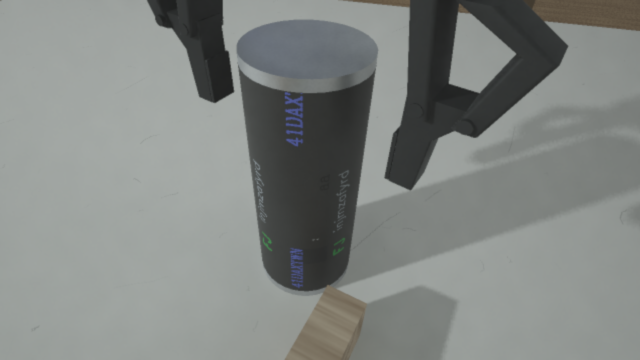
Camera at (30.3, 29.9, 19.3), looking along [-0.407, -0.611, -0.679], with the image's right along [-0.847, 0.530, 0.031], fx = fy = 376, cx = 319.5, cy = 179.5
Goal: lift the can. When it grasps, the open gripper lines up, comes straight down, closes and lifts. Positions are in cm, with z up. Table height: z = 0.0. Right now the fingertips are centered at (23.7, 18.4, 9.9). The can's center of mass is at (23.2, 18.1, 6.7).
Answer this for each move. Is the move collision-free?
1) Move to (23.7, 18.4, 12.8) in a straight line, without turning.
Yes
